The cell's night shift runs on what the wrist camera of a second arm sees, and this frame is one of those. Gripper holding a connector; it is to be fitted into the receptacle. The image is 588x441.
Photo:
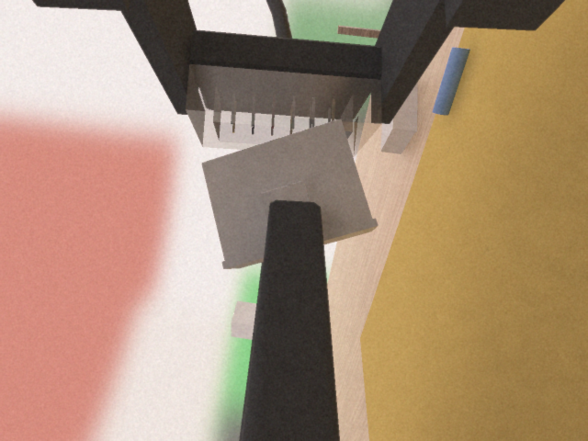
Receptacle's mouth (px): (281, 137)
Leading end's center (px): (274, 149)
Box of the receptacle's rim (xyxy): [212, 121, 352, 149]
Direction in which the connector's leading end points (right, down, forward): [-0.26, -0.95, 0.16]
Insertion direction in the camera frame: [0.04, -0.99, 0.14]
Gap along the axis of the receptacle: 6.1 mm
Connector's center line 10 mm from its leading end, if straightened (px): (272, 183)
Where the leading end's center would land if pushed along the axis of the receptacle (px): (275, 129)
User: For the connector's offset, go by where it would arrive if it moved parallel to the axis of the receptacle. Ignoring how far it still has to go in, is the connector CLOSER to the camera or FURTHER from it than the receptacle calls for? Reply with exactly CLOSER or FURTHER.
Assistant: CLOSER
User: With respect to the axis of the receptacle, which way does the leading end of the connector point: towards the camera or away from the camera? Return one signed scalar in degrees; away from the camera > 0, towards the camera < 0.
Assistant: 2.1
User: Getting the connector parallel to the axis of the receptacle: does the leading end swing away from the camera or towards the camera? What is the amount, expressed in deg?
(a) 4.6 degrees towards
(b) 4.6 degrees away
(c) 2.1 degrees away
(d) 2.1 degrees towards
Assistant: d
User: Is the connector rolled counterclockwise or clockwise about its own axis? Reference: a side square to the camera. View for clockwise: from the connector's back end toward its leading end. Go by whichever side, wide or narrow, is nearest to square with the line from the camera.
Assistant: Counterclockwise
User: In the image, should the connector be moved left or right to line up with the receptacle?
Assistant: Right
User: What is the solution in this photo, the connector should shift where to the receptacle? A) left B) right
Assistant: B
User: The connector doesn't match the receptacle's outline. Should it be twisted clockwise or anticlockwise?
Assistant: clockwise
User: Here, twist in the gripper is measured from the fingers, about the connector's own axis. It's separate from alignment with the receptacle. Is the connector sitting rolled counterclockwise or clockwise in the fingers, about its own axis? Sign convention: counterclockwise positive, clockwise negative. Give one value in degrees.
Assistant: 12.4
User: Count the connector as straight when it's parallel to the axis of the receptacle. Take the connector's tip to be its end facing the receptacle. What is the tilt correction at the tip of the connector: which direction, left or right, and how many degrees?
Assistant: Right, 17.5°
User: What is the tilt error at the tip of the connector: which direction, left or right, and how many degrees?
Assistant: Left, 17.5°
